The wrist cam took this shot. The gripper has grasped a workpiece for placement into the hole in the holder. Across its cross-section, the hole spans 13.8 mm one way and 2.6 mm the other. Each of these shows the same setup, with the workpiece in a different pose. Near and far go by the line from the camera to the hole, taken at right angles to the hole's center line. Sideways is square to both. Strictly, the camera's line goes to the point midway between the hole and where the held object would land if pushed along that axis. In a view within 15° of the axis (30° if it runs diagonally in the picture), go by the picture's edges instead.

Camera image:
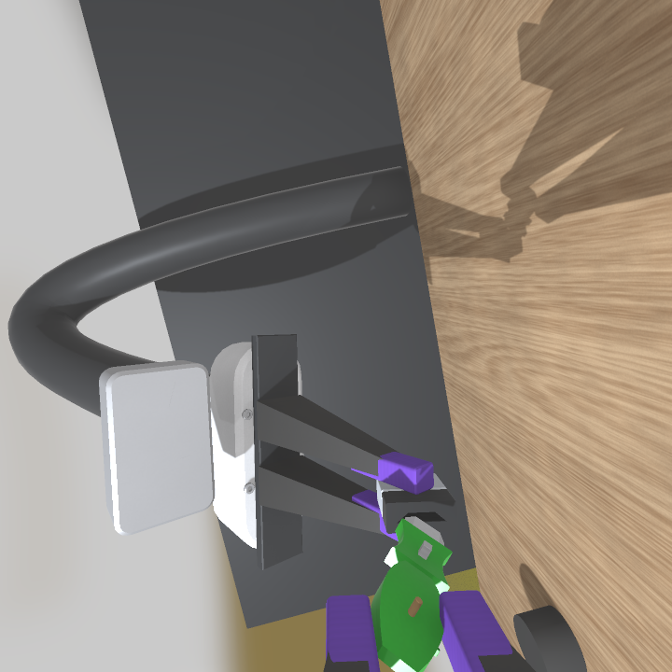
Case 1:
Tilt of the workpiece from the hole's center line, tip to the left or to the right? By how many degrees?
18° right
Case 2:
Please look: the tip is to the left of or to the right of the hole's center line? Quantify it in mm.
0.1 mm left
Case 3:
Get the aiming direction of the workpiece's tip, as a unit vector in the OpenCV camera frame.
[0.32, -0.01, 0.95]

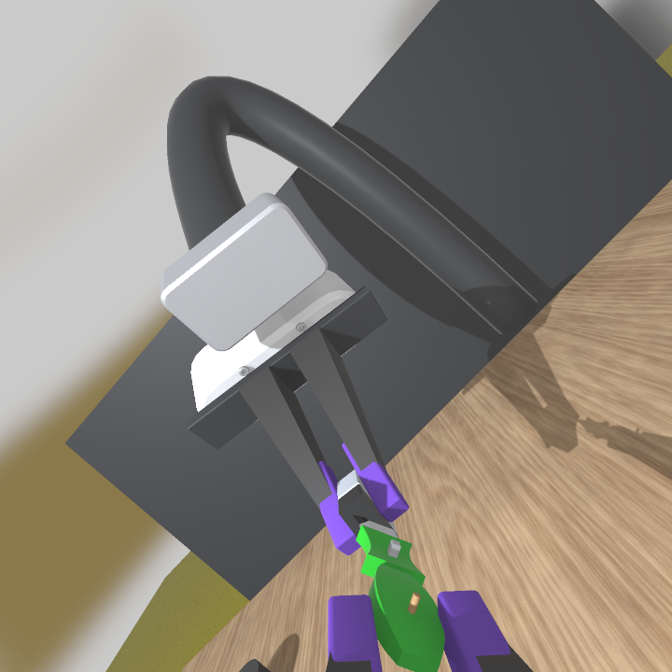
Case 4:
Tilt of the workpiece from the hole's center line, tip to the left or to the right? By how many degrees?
0°
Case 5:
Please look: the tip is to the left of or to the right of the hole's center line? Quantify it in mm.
2.8 mm right
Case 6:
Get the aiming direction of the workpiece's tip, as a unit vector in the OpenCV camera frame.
[-0.02, 0.02, 1.00]

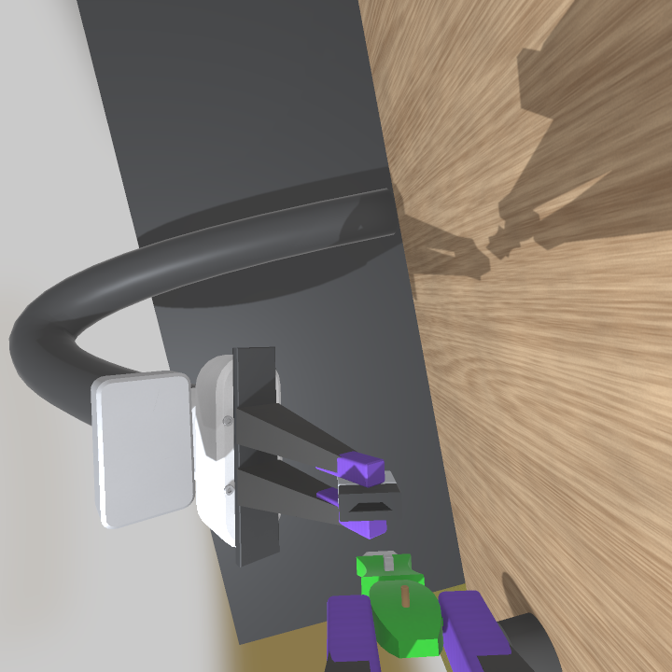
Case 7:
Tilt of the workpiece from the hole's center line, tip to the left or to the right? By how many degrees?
3° left
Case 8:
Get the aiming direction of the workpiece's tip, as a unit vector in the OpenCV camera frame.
[-0.03, 0.23, 0.97]

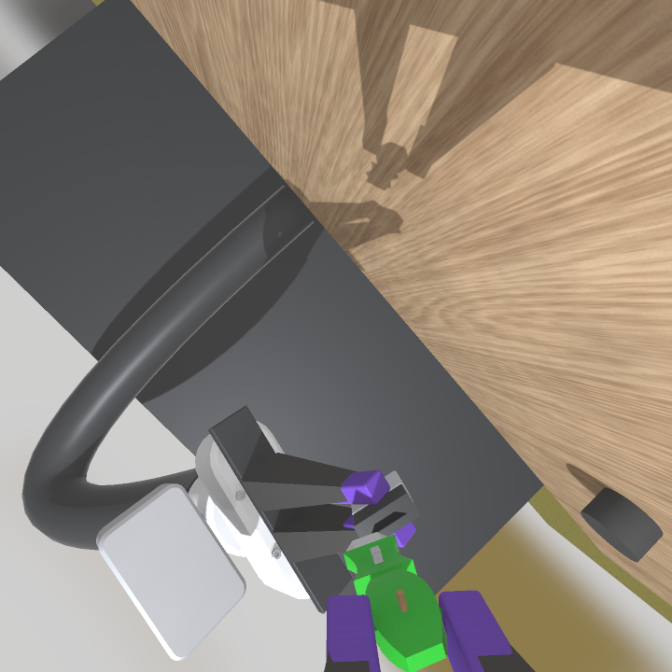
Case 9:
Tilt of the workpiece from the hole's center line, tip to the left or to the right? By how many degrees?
8° left
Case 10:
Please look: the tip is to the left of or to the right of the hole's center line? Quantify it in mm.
7.5 mm left
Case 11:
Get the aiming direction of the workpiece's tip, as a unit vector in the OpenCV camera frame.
[-0.14, 0.11, 0.98]
